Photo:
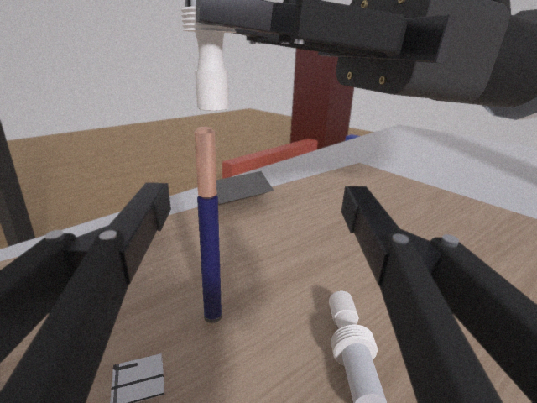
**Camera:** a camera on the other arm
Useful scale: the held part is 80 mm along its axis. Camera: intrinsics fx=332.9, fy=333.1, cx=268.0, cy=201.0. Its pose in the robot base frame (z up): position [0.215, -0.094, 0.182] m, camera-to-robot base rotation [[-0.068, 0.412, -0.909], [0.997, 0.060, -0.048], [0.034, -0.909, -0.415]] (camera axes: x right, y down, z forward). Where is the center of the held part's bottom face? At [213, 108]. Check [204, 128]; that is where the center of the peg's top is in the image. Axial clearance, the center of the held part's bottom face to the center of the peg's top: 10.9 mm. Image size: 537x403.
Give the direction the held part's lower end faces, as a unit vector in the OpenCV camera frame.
[-0.02, 0.91, 0.42]

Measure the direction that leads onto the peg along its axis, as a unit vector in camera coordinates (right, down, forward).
[-0.03, 0.91, 0.41]

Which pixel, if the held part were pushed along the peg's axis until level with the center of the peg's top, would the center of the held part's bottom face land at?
[213, 127]

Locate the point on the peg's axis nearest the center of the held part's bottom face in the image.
[203, 108]

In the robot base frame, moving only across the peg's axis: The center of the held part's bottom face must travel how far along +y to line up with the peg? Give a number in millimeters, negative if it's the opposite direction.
-5

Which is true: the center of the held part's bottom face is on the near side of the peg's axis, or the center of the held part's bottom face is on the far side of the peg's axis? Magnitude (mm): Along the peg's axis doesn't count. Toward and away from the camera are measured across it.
Hard to tell from this view: somewhere between 5 mm to the near side and 7 mm to the far side. A closer look or another angle would help.

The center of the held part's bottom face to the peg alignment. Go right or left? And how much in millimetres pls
5 mm left

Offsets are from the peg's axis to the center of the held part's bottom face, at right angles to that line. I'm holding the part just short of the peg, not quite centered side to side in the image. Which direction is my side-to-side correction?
Leftward.

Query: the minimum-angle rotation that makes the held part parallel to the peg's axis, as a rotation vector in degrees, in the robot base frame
[-1, -1, 0]

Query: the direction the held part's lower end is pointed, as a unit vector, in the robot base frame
[-0.01, 0.01, -1.00]

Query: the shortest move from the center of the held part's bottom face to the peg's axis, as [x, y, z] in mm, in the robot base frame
[2.1, -4.9, 0.0]

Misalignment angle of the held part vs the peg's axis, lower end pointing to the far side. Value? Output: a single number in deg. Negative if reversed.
0
